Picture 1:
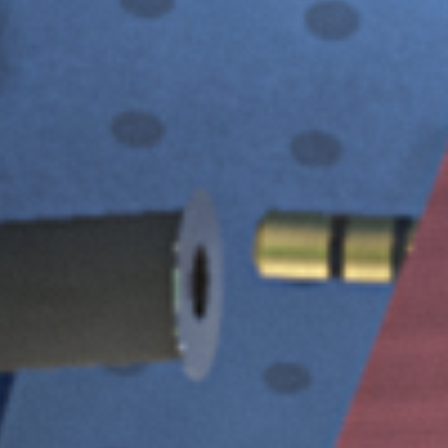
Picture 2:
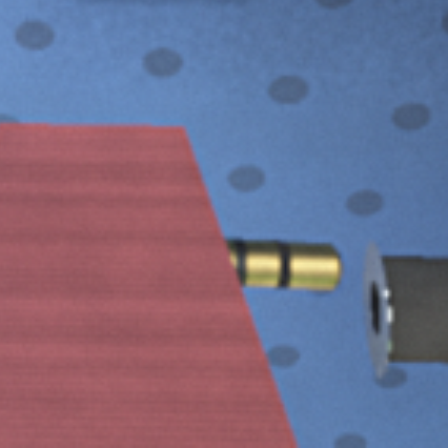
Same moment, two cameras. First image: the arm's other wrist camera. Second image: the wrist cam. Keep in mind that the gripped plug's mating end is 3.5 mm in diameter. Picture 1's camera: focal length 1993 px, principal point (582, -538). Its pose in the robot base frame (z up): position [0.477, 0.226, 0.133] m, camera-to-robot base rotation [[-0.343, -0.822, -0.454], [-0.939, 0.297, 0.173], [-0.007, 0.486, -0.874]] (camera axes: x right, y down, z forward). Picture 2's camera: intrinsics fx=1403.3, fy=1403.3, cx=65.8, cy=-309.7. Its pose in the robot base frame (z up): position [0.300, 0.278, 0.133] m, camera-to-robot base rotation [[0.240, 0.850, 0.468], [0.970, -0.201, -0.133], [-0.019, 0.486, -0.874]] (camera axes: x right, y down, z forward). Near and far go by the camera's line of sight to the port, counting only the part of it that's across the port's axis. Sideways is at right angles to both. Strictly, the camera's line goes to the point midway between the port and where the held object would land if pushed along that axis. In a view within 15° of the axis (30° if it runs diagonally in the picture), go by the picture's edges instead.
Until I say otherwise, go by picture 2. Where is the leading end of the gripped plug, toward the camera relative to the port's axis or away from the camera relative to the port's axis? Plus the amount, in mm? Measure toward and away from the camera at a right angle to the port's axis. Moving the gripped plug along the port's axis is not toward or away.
1 mm away
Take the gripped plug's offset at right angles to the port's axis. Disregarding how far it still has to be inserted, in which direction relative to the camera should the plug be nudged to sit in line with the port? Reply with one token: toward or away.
toward
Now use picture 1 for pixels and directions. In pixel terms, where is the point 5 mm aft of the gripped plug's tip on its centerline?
(346, 246)
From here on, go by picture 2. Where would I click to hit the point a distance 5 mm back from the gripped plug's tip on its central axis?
(276, 264)
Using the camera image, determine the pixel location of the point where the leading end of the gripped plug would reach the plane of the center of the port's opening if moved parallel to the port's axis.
(370, 267)
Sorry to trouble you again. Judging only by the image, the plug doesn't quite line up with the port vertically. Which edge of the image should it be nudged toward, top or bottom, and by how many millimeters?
Bottom, 3 mm
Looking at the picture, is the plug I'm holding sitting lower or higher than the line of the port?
higher
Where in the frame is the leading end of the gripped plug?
(337, 267)
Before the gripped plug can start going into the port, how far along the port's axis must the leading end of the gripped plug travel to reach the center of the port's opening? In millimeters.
3 mm
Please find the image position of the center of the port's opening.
(376, 308)
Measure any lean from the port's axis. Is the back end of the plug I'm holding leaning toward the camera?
Yes.
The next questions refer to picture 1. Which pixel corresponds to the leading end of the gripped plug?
(258, 241)
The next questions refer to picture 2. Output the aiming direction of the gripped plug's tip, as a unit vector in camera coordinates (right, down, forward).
[0.99, 0.08, 0.08]
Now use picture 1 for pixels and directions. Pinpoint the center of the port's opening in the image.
(199, 282)
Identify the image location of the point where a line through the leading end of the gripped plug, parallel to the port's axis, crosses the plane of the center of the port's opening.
(211, 244)
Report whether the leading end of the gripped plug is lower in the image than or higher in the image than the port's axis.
Higher
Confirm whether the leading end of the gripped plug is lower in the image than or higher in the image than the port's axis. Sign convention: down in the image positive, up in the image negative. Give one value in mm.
-2
